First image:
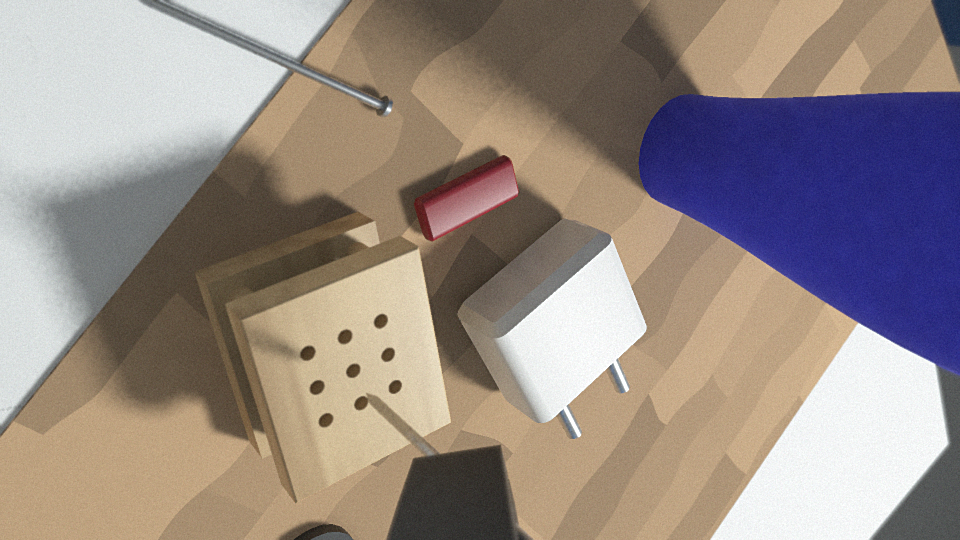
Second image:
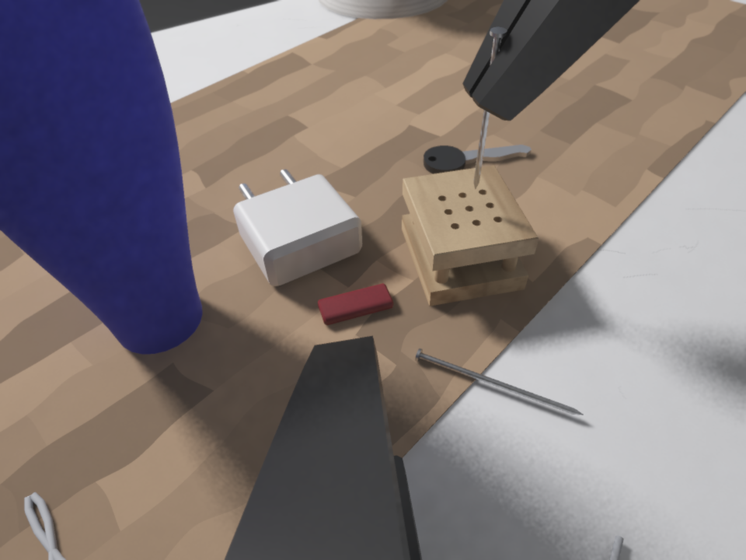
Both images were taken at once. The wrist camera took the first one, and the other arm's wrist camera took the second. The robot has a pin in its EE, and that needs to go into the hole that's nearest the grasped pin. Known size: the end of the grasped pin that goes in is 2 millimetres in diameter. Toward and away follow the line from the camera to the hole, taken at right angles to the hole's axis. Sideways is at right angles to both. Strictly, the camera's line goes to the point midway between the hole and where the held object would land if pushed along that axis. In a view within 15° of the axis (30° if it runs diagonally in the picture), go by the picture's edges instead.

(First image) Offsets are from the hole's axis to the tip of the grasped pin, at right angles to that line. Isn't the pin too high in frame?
No

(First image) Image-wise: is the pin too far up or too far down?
Too far down
